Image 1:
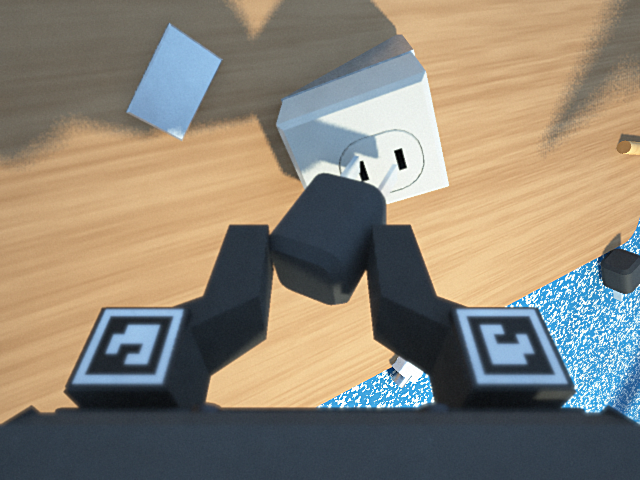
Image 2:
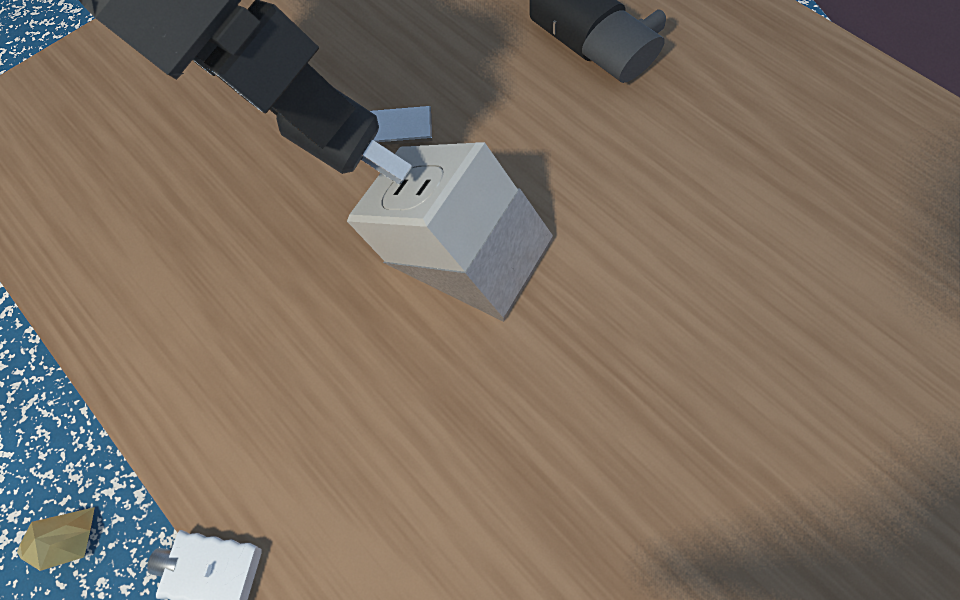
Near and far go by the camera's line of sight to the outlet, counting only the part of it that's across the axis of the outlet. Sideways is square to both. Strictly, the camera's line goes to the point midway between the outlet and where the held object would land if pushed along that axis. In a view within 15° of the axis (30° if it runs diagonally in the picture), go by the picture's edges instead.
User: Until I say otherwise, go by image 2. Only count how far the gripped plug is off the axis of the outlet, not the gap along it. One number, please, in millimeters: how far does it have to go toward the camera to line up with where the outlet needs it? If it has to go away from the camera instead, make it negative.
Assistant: +2.3 mm

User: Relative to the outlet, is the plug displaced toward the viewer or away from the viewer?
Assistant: Away from the viewer

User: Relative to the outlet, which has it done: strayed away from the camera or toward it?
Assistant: away

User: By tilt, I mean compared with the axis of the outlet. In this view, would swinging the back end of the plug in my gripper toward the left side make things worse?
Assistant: Yes

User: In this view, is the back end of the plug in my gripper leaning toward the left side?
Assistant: Yes

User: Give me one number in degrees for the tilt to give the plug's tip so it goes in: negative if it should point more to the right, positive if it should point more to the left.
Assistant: +18°

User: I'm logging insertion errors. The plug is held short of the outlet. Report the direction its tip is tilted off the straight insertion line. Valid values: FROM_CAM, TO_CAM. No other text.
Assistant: TO_CAM

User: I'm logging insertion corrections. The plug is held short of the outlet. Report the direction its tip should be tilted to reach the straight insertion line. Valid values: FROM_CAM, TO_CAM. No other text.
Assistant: FROM_CAM

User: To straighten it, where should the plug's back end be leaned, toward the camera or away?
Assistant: It should be leaned toward the camera.

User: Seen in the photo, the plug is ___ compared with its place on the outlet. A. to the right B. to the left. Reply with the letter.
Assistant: A

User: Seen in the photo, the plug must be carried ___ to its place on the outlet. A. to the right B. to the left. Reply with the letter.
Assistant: B

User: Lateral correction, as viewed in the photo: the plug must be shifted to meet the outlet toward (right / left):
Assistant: Left
